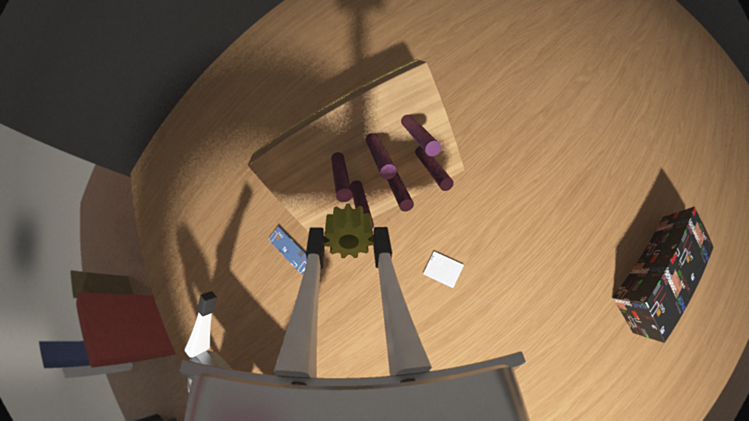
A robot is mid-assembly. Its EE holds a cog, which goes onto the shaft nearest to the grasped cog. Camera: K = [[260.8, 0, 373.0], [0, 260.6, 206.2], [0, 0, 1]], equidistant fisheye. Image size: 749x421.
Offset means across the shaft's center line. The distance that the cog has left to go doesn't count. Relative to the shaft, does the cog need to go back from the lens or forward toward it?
Forward toward the lens, 3.6 mm.
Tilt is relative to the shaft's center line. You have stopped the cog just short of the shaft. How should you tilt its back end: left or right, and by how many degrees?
Right, 6°
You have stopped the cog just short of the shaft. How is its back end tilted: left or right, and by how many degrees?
Left, 6°
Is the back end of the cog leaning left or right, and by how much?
Left, 6°
